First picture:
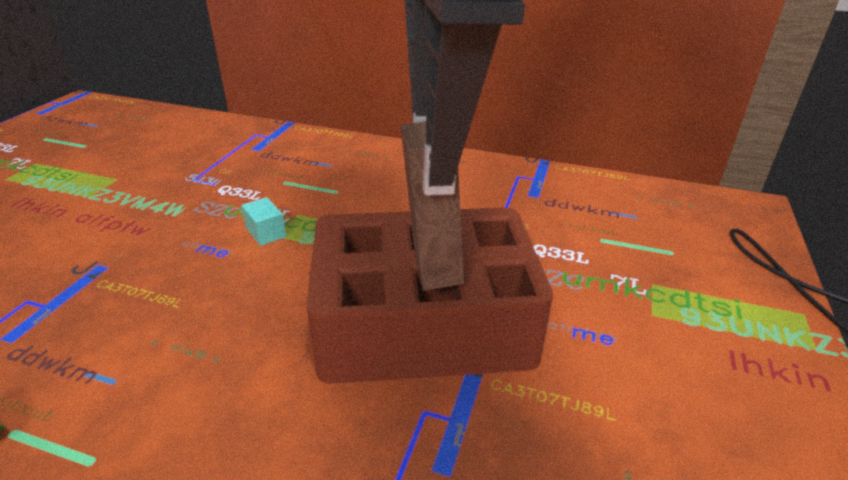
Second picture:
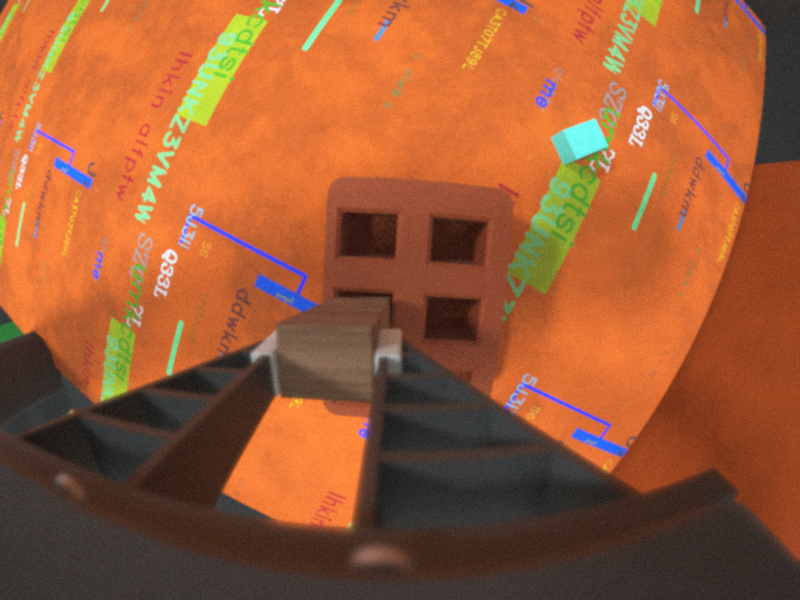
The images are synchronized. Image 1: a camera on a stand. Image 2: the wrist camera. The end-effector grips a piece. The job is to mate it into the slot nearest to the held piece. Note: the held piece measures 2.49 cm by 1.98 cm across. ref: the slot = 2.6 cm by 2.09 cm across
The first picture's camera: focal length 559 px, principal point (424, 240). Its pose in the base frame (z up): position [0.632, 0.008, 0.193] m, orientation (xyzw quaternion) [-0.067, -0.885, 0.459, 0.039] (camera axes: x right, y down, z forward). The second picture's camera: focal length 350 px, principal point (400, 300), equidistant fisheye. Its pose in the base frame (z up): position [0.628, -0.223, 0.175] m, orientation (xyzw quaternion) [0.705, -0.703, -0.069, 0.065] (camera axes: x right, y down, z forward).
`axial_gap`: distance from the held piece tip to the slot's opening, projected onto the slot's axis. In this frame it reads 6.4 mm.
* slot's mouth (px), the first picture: (437, 281)
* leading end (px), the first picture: (438, 271)
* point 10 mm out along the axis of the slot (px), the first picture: (438, 265)
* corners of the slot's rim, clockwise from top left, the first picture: (414, 266), (454, 264), (462, 297), (419, 299)
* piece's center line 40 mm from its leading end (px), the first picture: (433, 203)
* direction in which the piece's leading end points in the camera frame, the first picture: [0.08, 0.80, 0.60]
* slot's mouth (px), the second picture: (364, 314)
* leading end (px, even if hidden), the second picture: (362, 318)
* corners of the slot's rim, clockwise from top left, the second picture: (337, 291), (392, 294), (390, 337), (336, 333)
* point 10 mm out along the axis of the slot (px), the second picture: (361, 319)
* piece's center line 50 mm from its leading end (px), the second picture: (342, 342)
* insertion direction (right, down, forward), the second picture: [0.01, -0.19, 0.98]
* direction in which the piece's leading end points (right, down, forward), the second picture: [0.02, -0.10, 0.99]
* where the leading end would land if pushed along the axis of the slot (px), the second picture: (363, 315)
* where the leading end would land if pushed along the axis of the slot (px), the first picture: (438, 281)

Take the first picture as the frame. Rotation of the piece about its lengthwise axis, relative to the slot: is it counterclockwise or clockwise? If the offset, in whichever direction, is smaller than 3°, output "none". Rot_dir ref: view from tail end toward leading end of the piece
counterclockwise

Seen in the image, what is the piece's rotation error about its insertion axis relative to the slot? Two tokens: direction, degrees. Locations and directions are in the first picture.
anticlockwise 4

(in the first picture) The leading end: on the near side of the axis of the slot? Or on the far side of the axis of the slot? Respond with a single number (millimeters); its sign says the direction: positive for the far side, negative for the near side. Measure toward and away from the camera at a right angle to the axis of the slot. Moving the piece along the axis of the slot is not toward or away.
0

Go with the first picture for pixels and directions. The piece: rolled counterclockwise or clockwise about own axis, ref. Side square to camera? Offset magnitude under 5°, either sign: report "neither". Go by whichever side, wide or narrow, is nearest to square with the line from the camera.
counterclockwise

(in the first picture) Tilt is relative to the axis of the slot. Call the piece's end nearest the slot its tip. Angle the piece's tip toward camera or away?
toward

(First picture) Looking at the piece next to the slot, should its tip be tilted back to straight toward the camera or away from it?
Its tip should be tilted back toward the camera.

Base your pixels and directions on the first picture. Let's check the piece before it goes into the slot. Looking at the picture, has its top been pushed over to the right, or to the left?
Left
